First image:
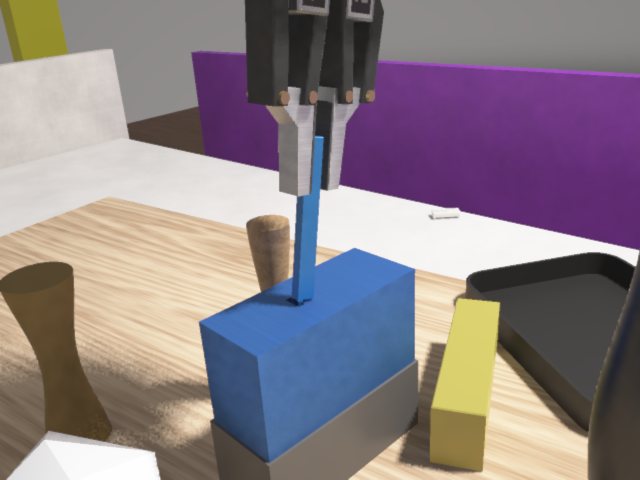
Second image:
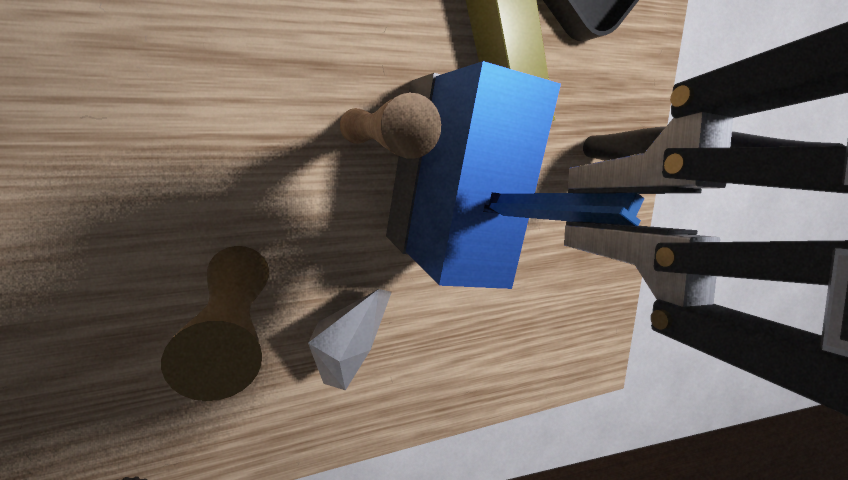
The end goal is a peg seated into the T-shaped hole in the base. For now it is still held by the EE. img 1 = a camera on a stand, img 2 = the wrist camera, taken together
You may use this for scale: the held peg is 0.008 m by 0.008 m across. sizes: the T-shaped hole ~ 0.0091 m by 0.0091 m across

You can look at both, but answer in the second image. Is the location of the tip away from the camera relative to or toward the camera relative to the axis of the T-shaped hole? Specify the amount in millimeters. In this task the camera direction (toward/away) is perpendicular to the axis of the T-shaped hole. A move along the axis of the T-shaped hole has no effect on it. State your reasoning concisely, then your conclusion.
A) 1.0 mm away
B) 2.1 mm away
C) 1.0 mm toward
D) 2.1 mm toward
The second image: tip at (499, 203), T-shaped hole at (494, 202)
The first image: tip at (303, 298), T-shaped hole at (299, 299)
Let g be the gap along the axis, d the offset away from the second image's camera, and s the offset downward in the second image
s ≈ -0.6 mm
In the second image it looks 2.5 mm out along the axis: 0.52 g + 0.85 d = 2.5
In the first image it looks 0.5 mm out along the axis: 0.88 g - 0.42 d - 0.24 s = 0.5
Solving: g = 1.4 mm, d = 2.1 mm
Final answer: B
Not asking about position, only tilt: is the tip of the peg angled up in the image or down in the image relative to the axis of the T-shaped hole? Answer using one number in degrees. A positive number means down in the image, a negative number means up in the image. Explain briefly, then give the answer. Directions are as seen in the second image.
Tip at (499, 203)
50 mm back along its center line: (583, 206)
If it were straight, that would be at (578, 231)
The difference has a component of 25.4 px up in the image
At about 3.12 px/mm, that's 25.4 / 3.12 = 8.1 mm
Its back end leans asin(8.1 / 50) = 9° that way, so its tip points down in the image
Final answer: +9
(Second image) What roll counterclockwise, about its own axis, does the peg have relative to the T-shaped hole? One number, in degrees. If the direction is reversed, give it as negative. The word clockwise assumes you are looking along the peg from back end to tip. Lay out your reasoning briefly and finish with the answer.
Across its tip, its midline runs from (496, 211) to (503, 195)
Matched to the T-shaped hole, that would run from (498, 212) to (501, 194)
So it's rolled about 22° clockwise
Final answer: -22
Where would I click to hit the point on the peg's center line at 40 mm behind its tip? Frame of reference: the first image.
(308, 208)
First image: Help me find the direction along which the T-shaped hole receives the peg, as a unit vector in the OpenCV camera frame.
[0.06, 0.91, 0.41]
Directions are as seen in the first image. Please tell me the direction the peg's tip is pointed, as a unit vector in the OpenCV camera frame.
[-0.06, 0.95, 0.30]
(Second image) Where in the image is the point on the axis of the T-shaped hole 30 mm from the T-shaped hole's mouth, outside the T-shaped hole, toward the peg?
(533, 217)
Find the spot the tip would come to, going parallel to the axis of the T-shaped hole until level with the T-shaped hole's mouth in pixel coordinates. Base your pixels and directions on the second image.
(498, 203)
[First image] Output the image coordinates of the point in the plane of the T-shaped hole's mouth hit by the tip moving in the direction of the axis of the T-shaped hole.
(303, 300)
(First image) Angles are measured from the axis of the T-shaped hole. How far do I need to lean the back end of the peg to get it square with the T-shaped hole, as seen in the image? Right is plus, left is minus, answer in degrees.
-7°
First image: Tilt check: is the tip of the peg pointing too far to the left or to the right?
left
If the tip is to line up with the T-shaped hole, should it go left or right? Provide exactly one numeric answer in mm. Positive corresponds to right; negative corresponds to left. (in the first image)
-1.5
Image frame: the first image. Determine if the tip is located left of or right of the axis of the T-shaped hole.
Right
